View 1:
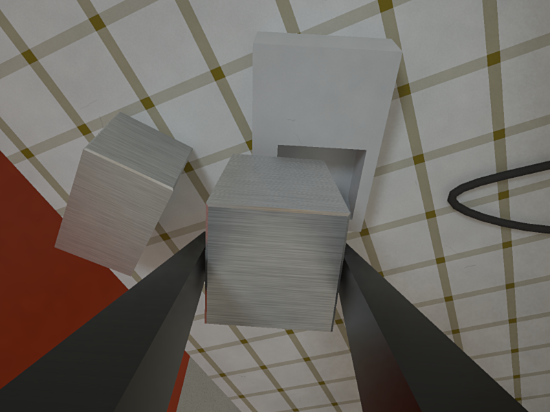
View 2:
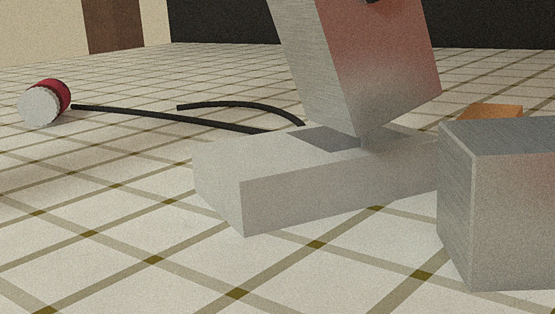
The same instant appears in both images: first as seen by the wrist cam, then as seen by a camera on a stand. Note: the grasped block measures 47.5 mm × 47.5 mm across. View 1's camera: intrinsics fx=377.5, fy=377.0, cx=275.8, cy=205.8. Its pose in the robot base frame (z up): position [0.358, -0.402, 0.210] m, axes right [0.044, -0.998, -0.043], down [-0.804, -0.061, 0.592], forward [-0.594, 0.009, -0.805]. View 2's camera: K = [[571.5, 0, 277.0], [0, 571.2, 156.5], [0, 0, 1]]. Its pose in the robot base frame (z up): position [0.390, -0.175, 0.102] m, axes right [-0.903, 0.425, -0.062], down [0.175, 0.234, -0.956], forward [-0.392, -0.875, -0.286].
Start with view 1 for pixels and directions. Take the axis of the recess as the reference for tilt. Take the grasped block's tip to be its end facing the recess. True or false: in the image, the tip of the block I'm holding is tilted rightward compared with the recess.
False
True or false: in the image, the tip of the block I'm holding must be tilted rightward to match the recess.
True
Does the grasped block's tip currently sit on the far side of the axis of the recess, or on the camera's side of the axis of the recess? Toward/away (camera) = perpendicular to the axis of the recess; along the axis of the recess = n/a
camera's side
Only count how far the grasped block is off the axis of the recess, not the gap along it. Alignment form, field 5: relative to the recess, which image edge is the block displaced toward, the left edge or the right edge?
Left edge
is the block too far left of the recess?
yes
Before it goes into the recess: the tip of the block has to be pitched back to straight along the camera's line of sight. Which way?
Toward the lens
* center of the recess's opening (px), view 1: (317, 184)
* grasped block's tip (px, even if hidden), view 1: (275, 199)
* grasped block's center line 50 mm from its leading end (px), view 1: (274, 238)
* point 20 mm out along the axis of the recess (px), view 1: (319, 204)
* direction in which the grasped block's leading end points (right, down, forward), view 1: [0.01, -0.34, 0.94]
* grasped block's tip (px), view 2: (371, 108)
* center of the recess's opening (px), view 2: (346, 134)
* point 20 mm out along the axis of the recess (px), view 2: (345, 96)
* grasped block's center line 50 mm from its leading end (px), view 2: (342, 7)
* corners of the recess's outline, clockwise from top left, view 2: (285, 132), (360, 119), (413, 136), (329, 152)
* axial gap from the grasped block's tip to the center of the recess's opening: 17.6 mm
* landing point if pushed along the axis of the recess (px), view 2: (372, 144)
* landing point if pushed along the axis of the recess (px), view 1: (276, 181)
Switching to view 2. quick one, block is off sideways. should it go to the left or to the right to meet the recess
to the left
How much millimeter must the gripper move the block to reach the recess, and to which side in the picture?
12.7 mm to the left
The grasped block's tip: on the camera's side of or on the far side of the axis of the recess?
camera's side
